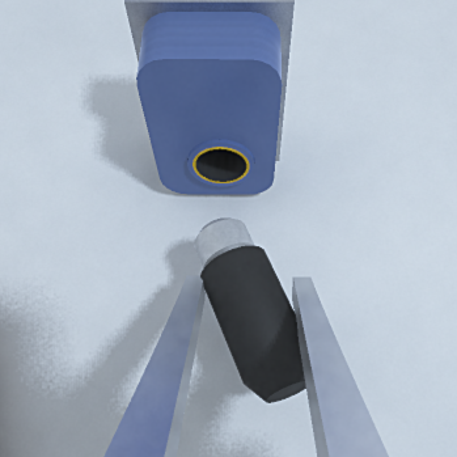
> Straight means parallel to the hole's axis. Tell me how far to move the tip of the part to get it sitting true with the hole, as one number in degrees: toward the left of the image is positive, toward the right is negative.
-22.4°
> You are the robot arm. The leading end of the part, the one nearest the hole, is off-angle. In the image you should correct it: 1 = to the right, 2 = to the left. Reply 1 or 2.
1
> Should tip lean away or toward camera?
toward
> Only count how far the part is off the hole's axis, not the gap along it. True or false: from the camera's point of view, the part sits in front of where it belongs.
True
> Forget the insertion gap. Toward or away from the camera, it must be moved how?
Away from the camera
